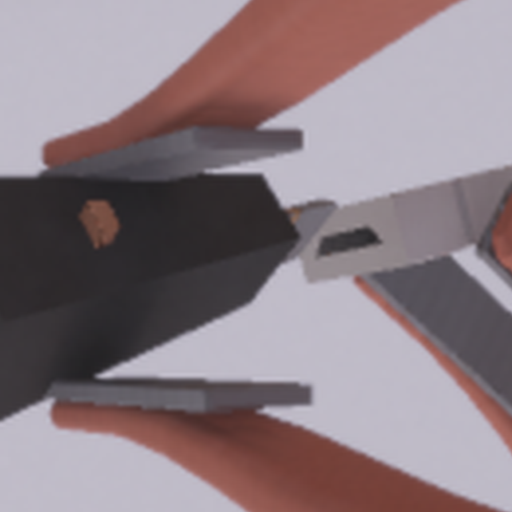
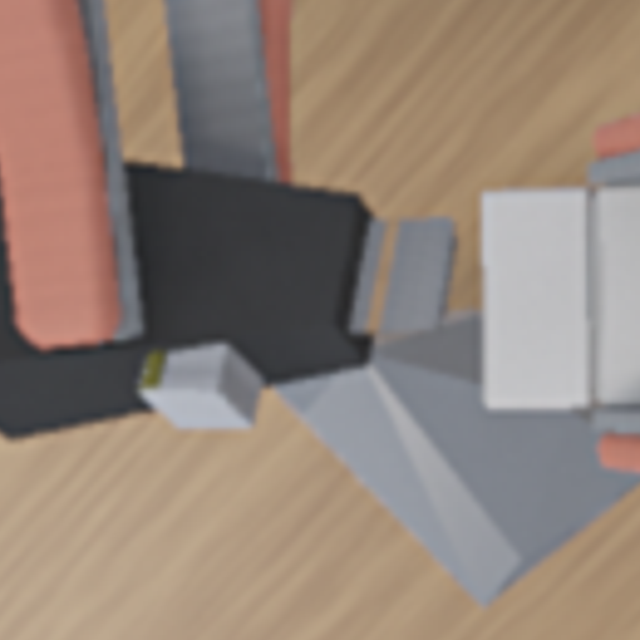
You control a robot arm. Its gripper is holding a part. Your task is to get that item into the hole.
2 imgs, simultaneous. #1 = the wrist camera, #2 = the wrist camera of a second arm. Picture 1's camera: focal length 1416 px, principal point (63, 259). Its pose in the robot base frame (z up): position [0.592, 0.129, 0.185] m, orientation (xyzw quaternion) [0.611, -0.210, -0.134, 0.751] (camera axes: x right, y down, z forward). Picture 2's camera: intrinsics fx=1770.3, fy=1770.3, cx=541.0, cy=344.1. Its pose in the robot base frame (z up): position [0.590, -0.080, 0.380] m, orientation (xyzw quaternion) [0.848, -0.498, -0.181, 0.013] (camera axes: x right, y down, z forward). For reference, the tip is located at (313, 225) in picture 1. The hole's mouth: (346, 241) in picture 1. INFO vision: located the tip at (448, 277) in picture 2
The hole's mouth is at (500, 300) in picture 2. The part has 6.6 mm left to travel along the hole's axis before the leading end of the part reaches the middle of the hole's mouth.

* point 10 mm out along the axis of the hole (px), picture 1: (286, 257)
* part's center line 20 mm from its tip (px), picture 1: (184, 257)
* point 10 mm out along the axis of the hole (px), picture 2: (405, 303)
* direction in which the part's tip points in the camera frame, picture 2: [0.95, -0.02, -0.31]
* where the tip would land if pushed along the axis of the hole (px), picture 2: (510, 275)
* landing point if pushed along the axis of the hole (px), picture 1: (353, 215)
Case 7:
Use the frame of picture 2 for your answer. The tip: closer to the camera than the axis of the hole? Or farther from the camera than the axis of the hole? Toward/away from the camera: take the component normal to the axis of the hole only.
farther
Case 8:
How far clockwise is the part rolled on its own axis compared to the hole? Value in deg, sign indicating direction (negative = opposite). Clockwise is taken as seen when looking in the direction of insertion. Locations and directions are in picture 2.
-27
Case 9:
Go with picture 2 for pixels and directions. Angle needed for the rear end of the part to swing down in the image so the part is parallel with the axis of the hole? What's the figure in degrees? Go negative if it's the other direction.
0
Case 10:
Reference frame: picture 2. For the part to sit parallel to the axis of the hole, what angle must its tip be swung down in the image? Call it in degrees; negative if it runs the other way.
0
